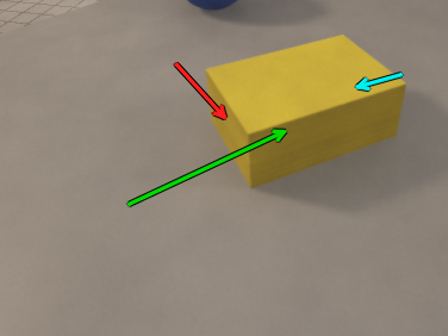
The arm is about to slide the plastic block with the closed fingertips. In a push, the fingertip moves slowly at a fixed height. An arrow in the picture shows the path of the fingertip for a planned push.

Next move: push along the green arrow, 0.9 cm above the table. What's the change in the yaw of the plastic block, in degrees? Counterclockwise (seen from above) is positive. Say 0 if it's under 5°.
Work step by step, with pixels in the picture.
The push goes from (129, 204) to (284, 131).
In the picture, it goes mostly right.
The center of mass is at (302, 102). Projected to the push's height, it's at (302, 110).
The push's line passes below the center of mass.
Pushing right, below the center of mass, turns it counterclockwise.
Answer: 8
